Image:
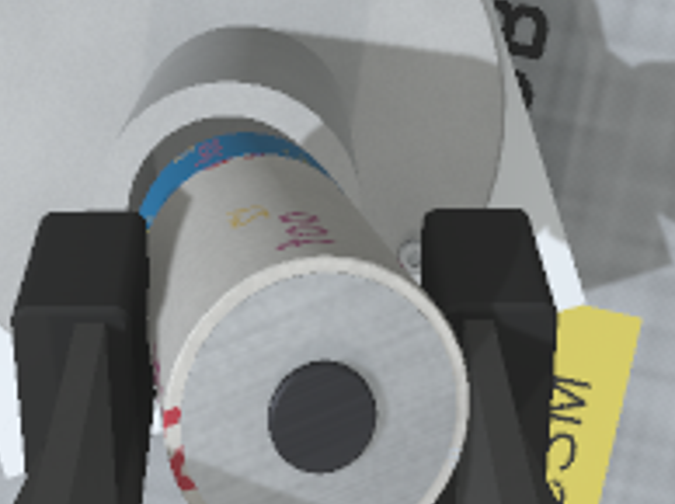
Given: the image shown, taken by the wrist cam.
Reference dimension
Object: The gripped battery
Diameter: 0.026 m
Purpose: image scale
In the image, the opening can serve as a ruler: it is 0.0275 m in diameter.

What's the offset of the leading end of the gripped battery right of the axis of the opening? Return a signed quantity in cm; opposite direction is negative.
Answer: 0.22
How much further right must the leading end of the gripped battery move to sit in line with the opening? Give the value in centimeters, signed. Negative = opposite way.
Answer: -0.22
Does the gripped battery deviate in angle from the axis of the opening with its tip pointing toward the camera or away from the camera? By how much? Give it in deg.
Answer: Away, 4 deg
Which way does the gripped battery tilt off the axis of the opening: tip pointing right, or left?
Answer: Left
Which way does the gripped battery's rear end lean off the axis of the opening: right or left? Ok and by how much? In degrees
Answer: Right, 10 deg
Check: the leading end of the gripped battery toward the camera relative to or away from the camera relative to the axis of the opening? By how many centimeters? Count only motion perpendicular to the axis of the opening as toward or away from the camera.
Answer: Toward, 0.38 cm
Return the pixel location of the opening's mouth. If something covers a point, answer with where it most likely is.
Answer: (227, 215)
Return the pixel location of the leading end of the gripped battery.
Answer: (242, 238)
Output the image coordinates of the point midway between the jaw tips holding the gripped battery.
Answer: (285, 308)
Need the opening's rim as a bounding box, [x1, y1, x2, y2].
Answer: [127, 116, 328, 314]
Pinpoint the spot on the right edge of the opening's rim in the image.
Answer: (327, 231)
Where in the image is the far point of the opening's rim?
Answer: (212, 313)
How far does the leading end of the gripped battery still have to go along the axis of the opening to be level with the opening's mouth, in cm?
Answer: 1.97 cm
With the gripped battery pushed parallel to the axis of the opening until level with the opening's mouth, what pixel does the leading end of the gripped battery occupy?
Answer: (248, 191)
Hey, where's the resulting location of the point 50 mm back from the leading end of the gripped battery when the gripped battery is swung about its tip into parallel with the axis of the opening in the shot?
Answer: (215, 438)
